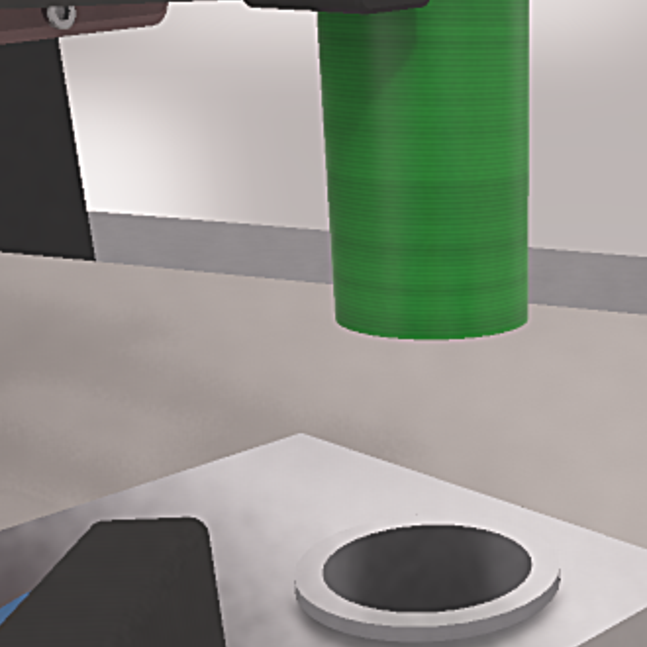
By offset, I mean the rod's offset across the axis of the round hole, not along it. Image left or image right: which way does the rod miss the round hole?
Image right
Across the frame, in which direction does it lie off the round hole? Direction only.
right
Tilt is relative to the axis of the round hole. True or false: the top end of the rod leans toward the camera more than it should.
False
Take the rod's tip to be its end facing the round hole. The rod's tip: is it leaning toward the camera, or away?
toward
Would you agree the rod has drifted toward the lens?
No
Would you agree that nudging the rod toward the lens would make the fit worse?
No
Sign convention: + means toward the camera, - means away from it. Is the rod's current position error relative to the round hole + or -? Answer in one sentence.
The error is -.
